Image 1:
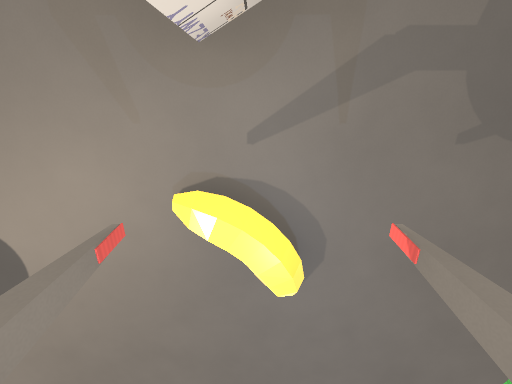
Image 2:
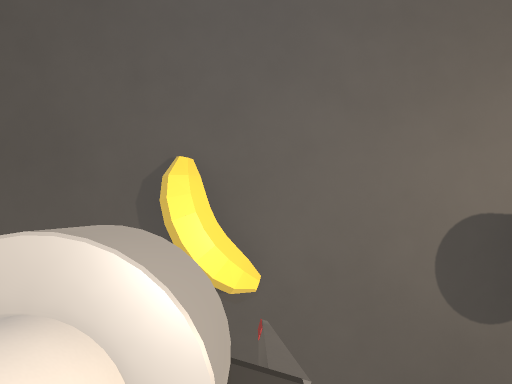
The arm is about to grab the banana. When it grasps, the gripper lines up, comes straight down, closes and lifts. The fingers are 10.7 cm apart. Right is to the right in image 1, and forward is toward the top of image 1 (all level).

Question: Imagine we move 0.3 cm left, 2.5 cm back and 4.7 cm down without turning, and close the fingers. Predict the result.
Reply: It's held firmly, and lifts cleanly.

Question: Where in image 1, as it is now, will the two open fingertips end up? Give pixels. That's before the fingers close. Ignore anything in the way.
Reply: [164, 226] and [341, 226]

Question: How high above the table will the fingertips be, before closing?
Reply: 1.0 cm

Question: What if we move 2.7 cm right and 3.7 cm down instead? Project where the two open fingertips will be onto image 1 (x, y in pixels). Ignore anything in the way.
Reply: [208, 194] and [407, 194]

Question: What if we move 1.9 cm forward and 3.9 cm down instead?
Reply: [153, 159] and [361, 159]
